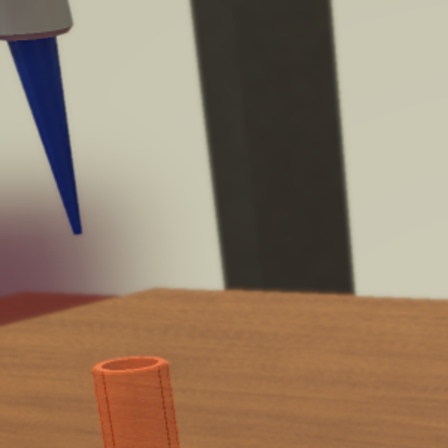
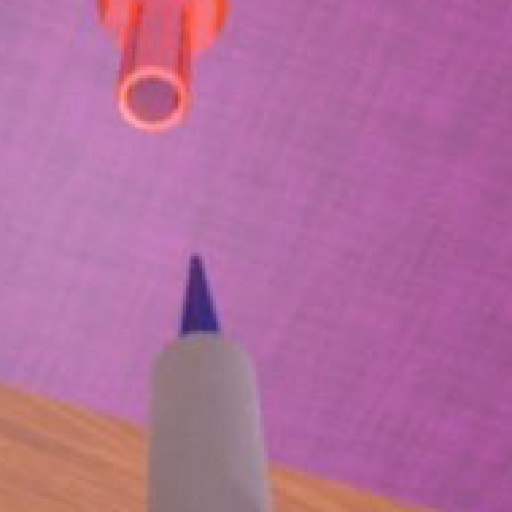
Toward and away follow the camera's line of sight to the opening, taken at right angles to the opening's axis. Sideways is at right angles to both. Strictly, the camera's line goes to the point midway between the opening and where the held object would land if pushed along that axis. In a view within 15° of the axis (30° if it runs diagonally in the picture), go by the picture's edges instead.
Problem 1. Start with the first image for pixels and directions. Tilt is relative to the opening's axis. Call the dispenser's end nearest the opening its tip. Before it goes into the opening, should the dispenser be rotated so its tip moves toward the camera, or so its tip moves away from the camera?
It should be rotated so its tip moves toward the camera.
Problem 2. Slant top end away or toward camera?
away
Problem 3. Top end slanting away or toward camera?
toward
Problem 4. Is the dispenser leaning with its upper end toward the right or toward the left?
Its upper end is leaning toward the left.
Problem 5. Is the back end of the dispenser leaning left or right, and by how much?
Left, 4°
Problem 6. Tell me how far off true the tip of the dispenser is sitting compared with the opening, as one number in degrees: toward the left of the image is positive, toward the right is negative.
-4°
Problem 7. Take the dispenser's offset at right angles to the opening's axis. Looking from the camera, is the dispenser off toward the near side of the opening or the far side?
Far side
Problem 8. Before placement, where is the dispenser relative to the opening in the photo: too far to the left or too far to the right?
It's too far to the left.
